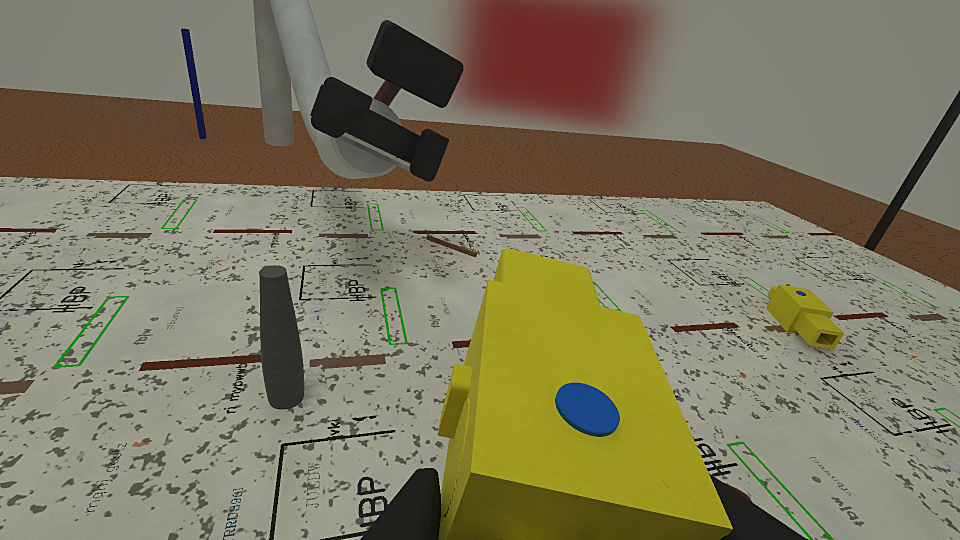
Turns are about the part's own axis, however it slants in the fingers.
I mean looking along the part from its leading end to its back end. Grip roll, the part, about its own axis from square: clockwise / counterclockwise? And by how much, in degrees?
Counterclockwise, 16°
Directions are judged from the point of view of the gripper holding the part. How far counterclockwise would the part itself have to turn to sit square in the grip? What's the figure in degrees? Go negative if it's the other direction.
16
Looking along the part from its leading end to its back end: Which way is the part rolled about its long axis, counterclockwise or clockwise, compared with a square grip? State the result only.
Counterclockwise
